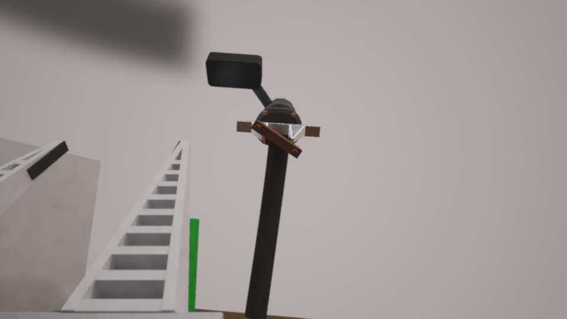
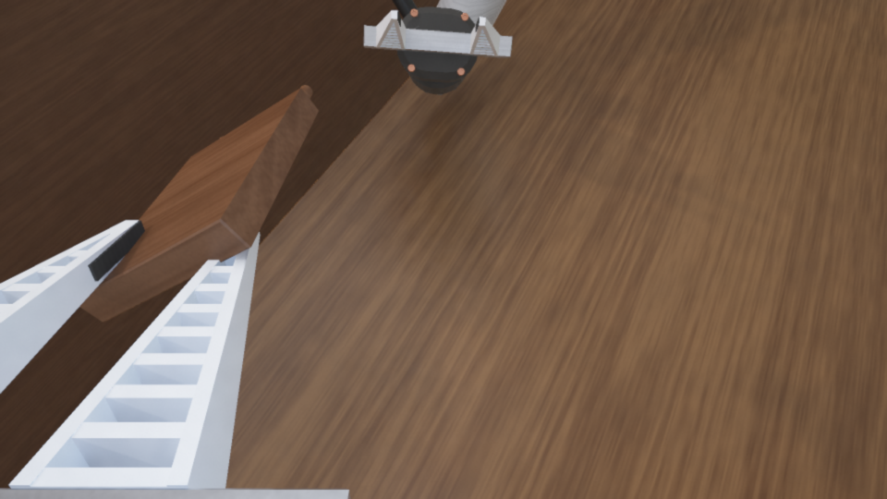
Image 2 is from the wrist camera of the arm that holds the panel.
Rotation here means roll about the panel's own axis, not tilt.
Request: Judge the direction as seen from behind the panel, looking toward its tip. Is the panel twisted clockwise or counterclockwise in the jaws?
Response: counterclockwise

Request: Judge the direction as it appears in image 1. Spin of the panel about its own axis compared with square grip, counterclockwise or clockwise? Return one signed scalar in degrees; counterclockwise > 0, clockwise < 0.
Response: -30

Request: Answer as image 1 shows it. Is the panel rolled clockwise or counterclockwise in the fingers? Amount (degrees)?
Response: 30° clockwise

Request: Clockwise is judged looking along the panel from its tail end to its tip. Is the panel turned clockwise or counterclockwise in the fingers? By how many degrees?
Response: 30° counterclockwise
